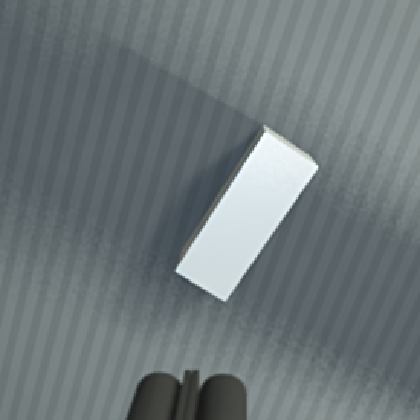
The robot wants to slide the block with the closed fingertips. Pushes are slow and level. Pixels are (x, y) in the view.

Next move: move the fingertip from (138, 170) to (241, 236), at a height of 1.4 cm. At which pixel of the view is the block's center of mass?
(244, 211)

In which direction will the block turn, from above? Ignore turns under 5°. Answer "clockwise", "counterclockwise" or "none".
counterclockwise
